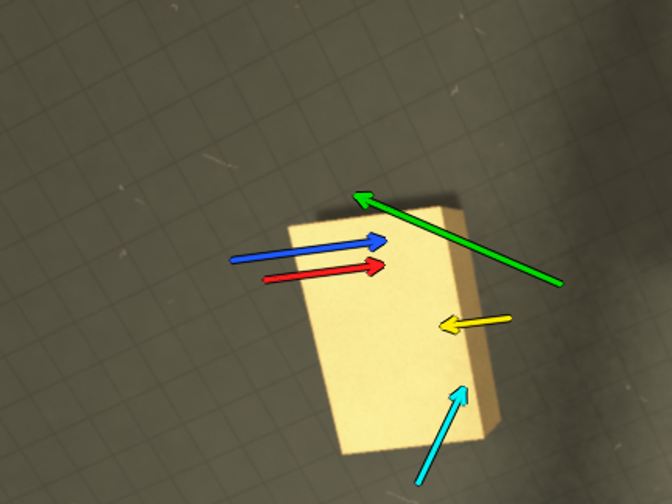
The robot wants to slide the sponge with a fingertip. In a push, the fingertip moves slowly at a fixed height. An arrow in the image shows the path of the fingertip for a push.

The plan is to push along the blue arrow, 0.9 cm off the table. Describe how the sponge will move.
It slides, and turns clockwise by about 25° (seen from above).
